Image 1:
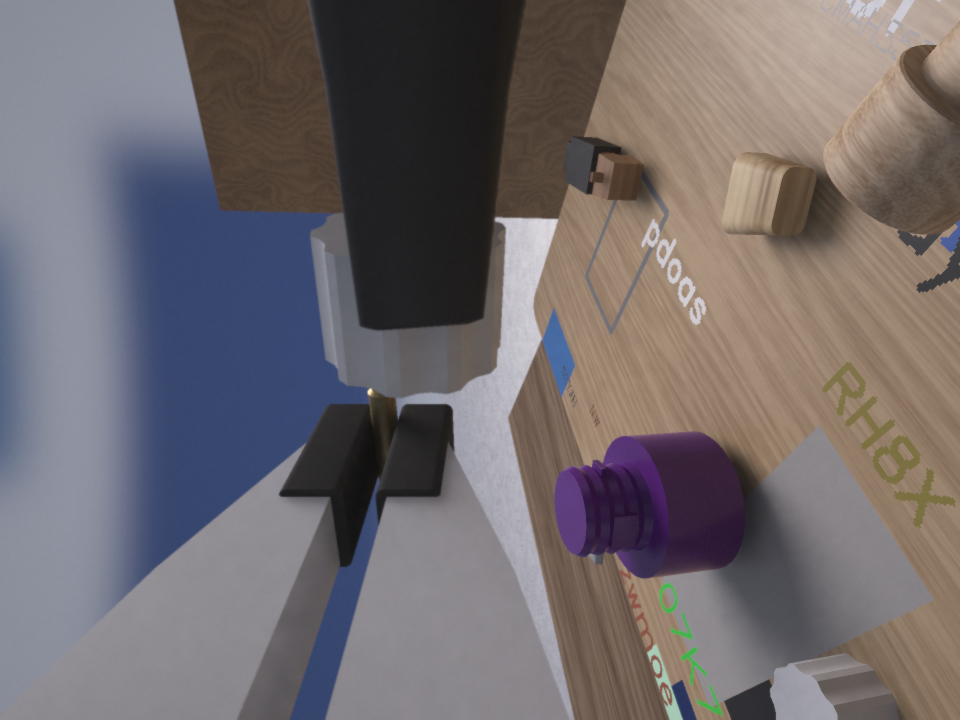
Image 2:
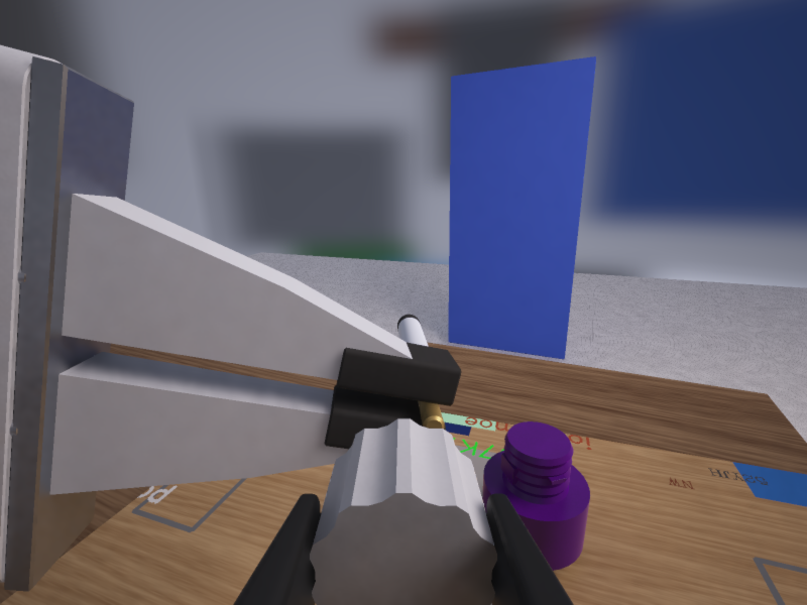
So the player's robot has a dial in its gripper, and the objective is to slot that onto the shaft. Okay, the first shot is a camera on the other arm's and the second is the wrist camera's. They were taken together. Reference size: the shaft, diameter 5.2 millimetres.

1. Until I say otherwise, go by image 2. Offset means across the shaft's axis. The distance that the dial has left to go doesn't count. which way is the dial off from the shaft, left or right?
left
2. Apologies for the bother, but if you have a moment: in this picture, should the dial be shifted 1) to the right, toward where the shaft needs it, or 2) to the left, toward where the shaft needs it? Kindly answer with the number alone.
1
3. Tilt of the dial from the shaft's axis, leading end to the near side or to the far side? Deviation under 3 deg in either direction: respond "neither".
neither
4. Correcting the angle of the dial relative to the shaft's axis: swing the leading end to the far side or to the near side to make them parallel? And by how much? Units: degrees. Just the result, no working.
1 deg to the far side
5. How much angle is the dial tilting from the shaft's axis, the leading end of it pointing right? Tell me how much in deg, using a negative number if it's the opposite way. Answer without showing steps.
3
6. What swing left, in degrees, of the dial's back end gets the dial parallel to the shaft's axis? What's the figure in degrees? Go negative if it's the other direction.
-3
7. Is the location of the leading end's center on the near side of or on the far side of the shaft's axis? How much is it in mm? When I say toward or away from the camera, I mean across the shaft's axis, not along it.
5 mm to the far side
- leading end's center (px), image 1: (414, 349)
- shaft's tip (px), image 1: (381, 387)
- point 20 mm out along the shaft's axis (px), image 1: (370, 290)
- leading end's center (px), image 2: (403, 483)
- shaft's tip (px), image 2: (434, 427)
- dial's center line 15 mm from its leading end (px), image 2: (403, 542)
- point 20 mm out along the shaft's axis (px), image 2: (447, 481)
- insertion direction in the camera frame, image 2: [-0.05, -0.19, 0.98]
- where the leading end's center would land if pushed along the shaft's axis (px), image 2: (401, 453)
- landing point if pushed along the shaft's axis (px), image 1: (419, 404)
